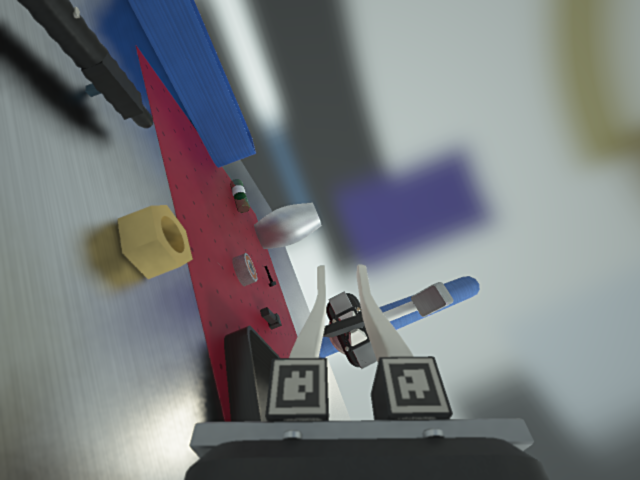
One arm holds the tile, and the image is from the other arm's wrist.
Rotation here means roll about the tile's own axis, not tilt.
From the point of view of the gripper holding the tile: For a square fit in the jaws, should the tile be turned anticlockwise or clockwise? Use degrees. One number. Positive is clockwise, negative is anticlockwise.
7
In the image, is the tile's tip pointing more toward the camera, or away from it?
toward
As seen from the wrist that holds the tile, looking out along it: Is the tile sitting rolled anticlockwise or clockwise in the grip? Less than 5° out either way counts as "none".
anticlockwise
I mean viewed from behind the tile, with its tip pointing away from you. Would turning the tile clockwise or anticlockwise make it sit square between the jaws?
clockwise
